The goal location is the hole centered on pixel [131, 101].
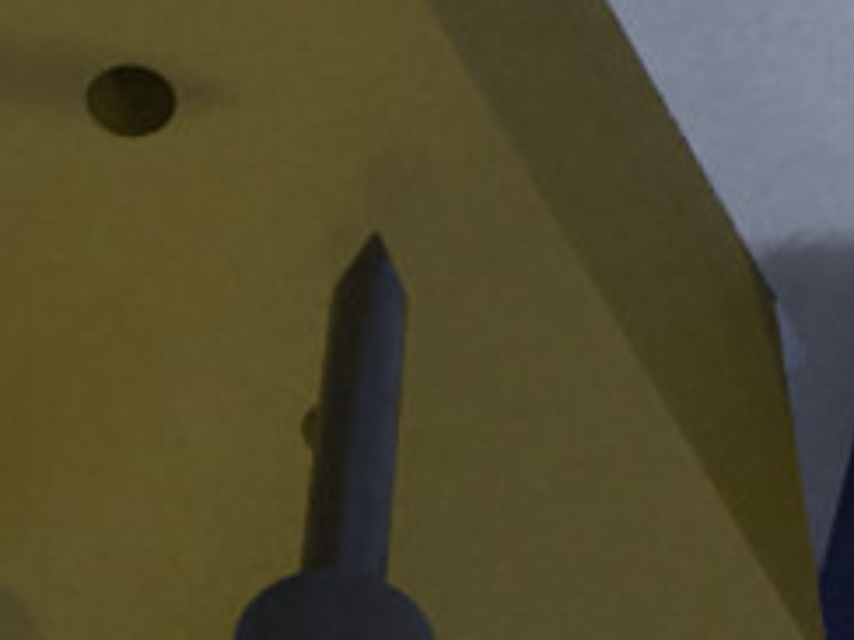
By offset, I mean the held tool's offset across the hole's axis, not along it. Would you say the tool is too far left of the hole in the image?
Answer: No
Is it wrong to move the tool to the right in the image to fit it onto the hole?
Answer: Yes
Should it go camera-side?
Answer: No.
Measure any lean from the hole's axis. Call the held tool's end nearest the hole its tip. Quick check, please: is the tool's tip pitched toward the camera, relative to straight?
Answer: No
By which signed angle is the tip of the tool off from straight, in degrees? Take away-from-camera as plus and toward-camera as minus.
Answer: +7°
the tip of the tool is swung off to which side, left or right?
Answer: right
